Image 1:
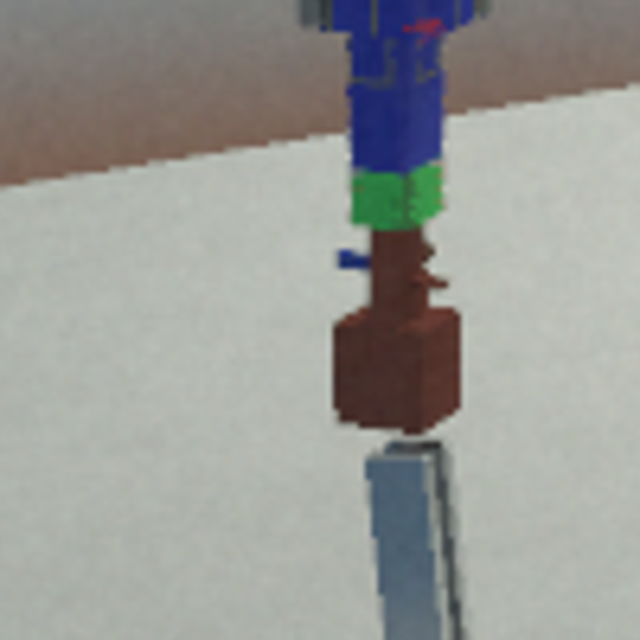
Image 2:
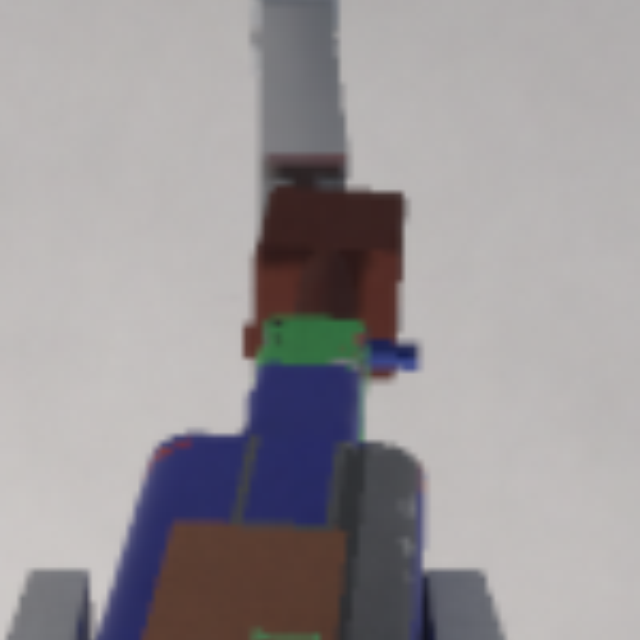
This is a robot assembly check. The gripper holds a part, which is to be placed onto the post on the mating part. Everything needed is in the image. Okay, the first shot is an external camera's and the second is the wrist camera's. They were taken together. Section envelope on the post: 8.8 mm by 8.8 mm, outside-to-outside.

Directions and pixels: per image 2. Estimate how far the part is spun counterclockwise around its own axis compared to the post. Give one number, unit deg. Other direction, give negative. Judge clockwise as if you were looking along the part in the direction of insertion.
-1
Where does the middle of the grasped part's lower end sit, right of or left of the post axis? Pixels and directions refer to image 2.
right
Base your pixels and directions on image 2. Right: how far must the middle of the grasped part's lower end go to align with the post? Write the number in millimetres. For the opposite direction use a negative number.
-3
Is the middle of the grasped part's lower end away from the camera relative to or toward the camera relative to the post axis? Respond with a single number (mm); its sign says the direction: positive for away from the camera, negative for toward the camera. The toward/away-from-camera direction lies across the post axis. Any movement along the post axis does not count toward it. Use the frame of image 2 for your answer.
5
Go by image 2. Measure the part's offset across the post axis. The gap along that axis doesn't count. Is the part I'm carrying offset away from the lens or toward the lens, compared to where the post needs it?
It's offset away from the lens.
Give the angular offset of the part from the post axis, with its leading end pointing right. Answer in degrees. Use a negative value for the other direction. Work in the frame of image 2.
6
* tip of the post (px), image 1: [407, 446]
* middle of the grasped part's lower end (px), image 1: [398, 416]
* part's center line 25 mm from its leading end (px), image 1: [397, 240]
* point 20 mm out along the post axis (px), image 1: [392, 304]
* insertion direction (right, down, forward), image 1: [0.06, 0.96, 0.26]
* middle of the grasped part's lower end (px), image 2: [335, 251]
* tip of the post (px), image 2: [304, 199]
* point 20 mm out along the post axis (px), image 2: [309, 286]
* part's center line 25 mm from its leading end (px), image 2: [316, 370]
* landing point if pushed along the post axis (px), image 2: [334, 239]
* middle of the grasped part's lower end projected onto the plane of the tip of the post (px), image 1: [400, 436]
